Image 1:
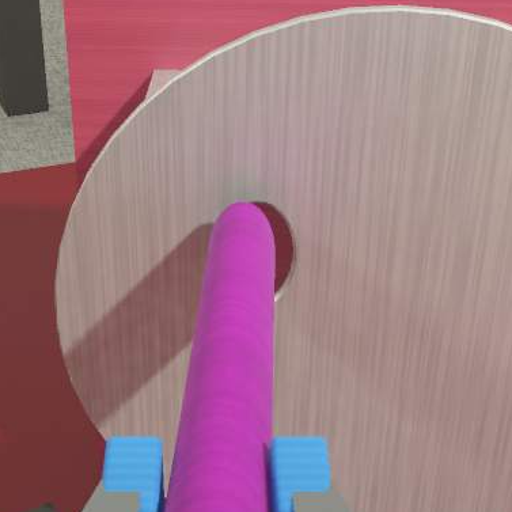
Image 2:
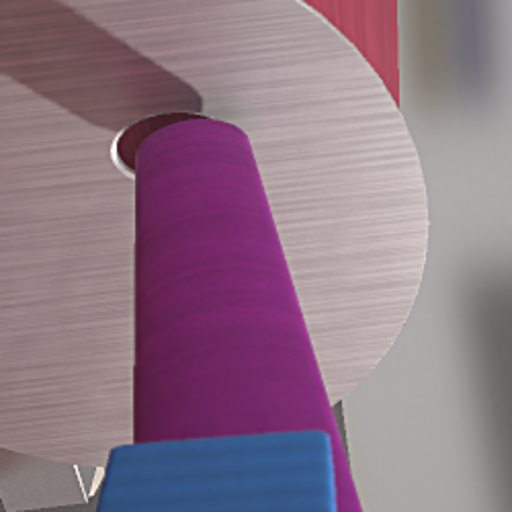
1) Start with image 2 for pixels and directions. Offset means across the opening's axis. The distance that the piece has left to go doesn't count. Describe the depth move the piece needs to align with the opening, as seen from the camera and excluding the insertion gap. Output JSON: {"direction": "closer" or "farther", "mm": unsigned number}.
{"direction": "farther", "mm": 4}

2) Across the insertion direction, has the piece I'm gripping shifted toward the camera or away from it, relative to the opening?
It has shifted toward the camera.

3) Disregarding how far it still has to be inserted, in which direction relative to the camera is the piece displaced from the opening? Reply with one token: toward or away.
toward

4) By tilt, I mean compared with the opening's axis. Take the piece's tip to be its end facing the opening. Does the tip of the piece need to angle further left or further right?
Further right

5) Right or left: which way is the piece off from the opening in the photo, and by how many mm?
Right, 3 mm

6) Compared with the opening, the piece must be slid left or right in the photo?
Left

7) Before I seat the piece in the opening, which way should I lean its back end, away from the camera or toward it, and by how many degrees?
Away from the camera, by 2 degrees.

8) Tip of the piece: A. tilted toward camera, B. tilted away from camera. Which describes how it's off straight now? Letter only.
B
